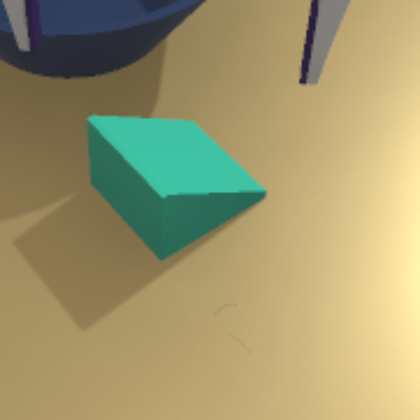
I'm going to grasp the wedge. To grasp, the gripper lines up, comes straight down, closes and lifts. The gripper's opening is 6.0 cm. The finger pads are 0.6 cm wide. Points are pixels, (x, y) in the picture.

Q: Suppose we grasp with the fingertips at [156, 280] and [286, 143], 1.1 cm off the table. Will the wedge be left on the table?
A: Yes
